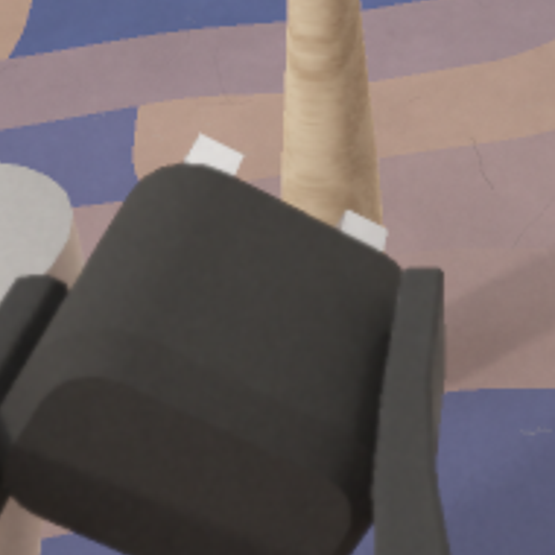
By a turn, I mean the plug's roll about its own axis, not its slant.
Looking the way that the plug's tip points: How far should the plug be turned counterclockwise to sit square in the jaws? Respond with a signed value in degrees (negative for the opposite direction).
32
